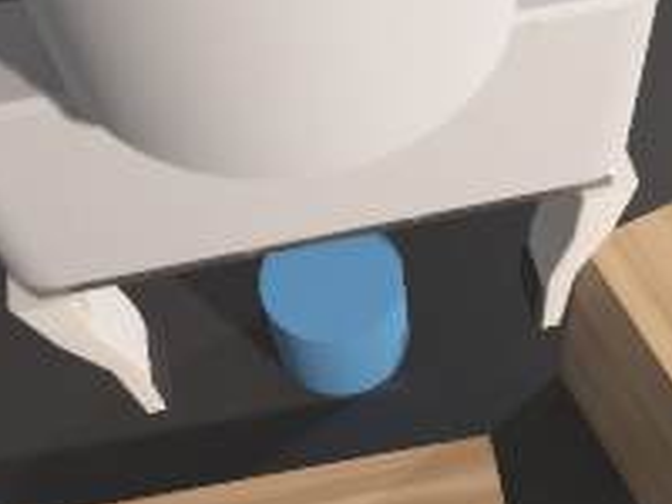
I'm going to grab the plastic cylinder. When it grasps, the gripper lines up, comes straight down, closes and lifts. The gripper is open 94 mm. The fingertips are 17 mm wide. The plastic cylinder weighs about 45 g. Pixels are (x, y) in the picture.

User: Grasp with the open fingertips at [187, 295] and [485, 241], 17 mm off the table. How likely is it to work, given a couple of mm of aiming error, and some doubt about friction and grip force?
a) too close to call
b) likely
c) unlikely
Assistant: a
